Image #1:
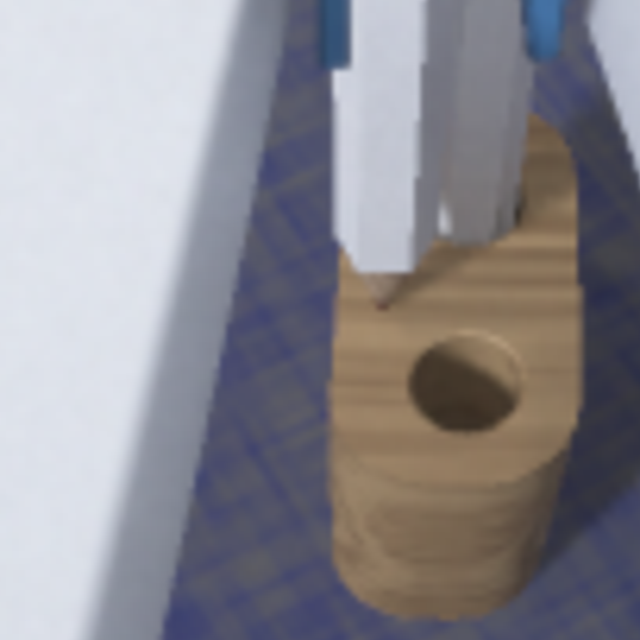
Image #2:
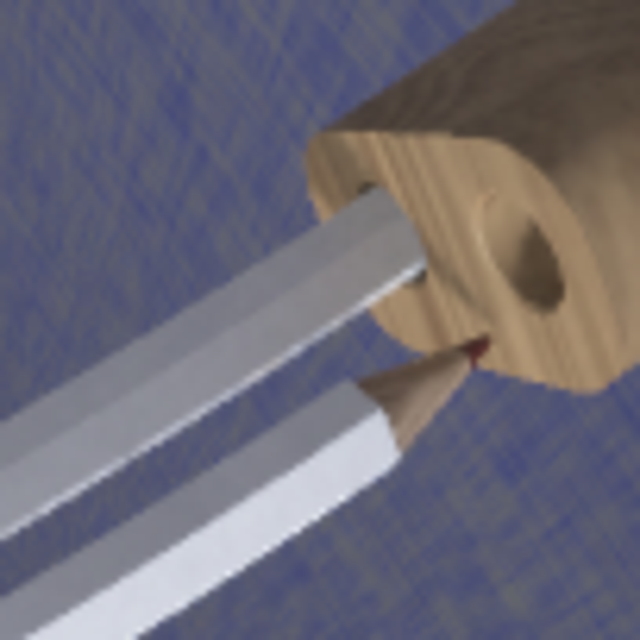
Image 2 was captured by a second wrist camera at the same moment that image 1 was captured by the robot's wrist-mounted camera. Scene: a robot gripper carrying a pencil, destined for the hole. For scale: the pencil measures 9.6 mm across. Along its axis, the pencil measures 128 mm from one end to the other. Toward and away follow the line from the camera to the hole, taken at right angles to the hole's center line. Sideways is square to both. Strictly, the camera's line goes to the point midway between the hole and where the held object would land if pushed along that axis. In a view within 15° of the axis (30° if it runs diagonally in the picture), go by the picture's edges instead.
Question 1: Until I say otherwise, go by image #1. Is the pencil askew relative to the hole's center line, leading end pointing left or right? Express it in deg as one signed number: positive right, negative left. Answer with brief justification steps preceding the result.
Leading end at (383, 305)
30 mm back along its center line: (389, 149)
If it were straight, that would be at (389, 149)
The difference has a component of 0.0 px right
At about 11.42 px/mm, that's 0.0 / 11.42 = 0.0 mm
Its tail end leans asin(0.0 / 30) = 0° that way
So: 0
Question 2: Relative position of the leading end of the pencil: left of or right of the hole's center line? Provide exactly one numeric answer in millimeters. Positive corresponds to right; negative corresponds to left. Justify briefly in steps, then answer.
Leading end at (383, 305), hole at (467, 382)
Gap along the axis ≈ 1.2 mm
Pushed straight in, it lands at (383, 310)
Its miss has a component of 89.8 px left
Scale that way ≈ 10.13 px/mm
Offset = 89.8 / 10.13 = 8.9 mm
So: -8.9
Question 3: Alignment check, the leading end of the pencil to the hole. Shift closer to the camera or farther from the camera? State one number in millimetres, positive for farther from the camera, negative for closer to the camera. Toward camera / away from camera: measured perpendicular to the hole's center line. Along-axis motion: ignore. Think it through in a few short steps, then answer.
Image #1: leading end at (383, 305), hole at (467, 382)
Image #2: leading end at (490, 338), hole at (517, 254)
Let g be the gap along the axis, d the offset away from image #1's camera, and s the offset to the right in image #1
s ≈ -8.9 mm
In image #1 it looks 6.9 mm out along the axis: 0.43 g + 0.9 d + 0.05 s = 6.9
In image #2 it looks 6.1 mm out along the axis: 0.88 g + 0.43 d - 0.2 s = 6.1
Solving: g = 1.2 mm, d = 7.6 mm
So: -7.6
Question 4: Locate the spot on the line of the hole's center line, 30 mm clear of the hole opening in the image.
(485, 235)
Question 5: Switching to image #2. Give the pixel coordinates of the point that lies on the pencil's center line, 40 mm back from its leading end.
(129, 581)
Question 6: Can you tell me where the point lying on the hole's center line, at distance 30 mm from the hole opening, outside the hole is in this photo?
(242, 442)
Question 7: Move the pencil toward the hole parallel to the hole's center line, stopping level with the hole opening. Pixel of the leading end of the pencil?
(500, 331)
